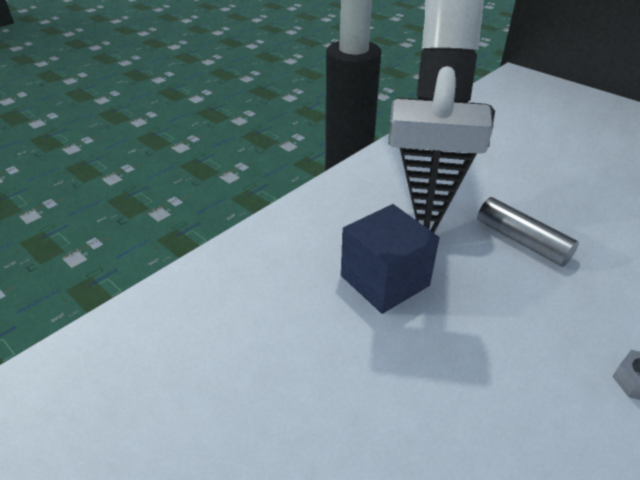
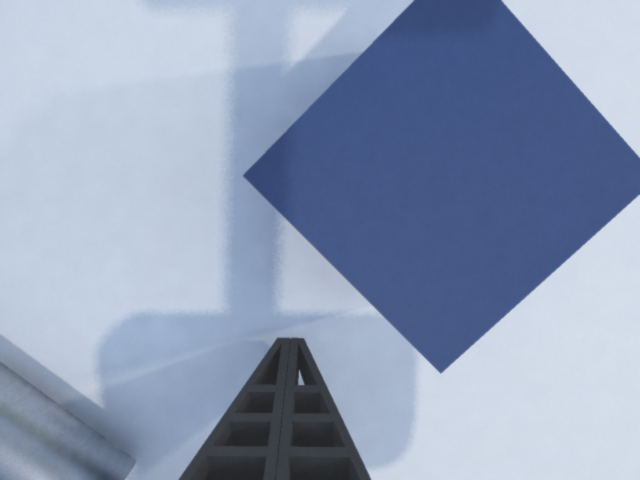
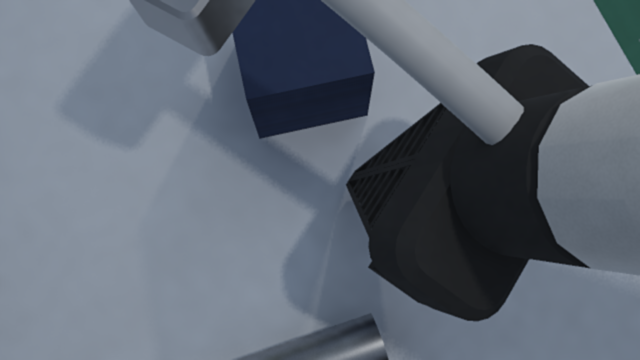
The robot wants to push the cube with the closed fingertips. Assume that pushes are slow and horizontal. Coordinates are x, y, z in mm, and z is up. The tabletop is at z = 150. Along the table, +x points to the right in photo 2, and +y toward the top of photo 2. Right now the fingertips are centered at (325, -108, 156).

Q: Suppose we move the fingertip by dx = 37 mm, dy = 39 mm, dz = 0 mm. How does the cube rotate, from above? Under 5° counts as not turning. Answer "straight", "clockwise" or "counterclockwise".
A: counterclockwise
